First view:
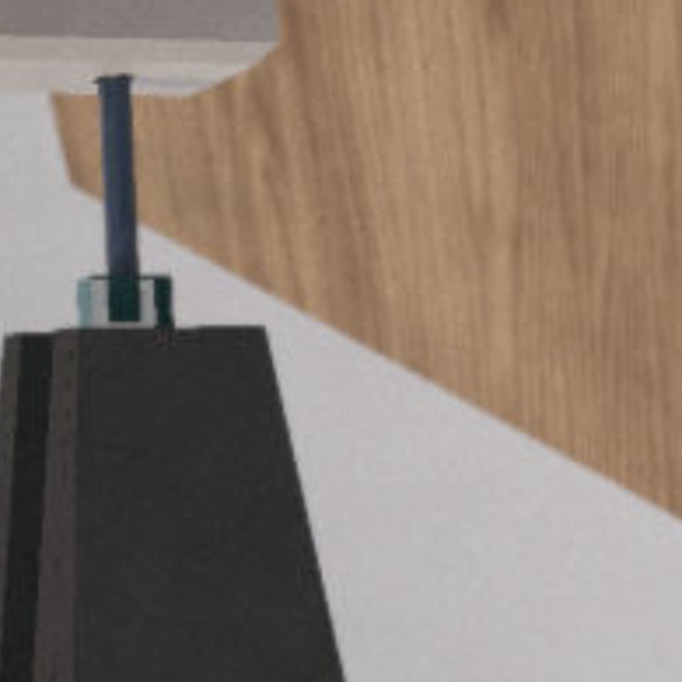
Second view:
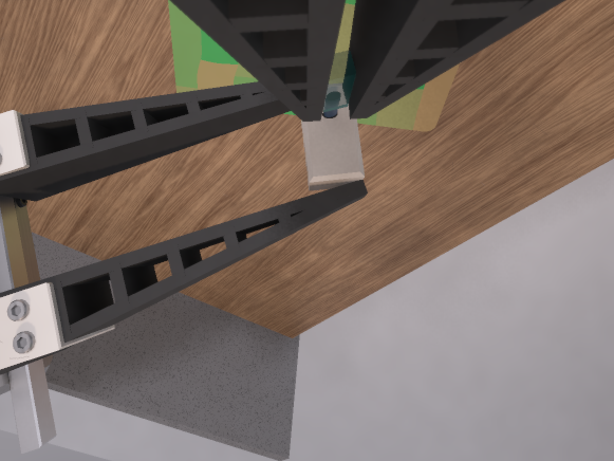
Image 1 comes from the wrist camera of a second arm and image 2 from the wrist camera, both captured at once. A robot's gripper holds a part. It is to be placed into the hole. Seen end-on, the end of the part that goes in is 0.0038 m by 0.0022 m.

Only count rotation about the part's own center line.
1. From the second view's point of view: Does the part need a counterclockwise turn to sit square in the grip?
no
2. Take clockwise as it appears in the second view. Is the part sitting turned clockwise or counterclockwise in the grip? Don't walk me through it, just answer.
counterclockwise
